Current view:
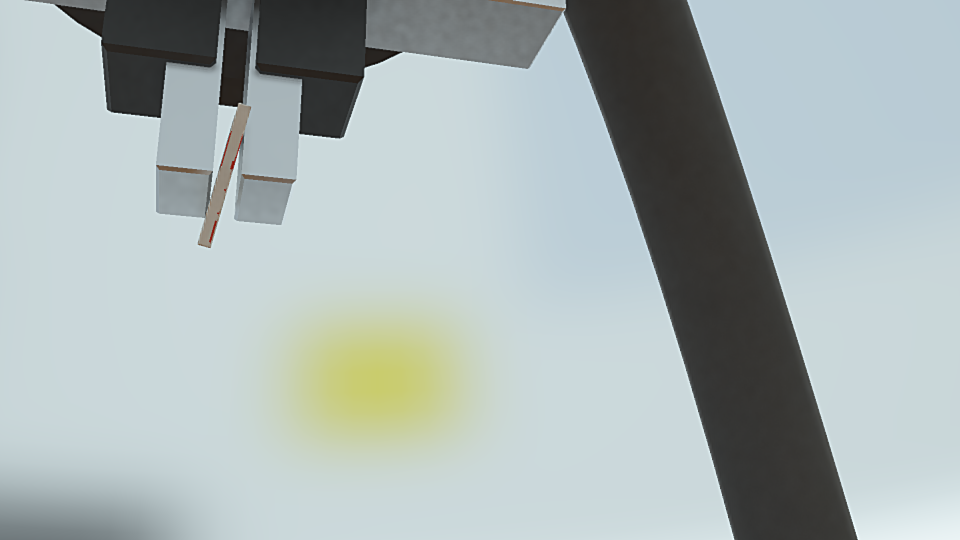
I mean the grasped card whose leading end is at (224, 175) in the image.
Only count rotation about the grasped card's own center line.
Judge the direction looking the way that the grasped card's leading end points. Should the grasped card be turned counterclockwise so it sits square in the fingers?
No

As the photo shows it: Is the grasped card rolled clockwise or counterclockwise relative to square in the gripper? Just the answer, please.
Clockwise

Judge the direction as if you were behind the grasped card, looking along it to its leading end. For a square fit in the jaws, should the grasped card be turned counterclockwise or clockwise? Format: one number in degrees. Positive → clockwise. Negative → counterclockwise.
+10.7

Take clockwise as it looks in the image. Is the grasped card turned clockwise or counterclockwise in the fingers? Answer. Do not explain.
Clockwise
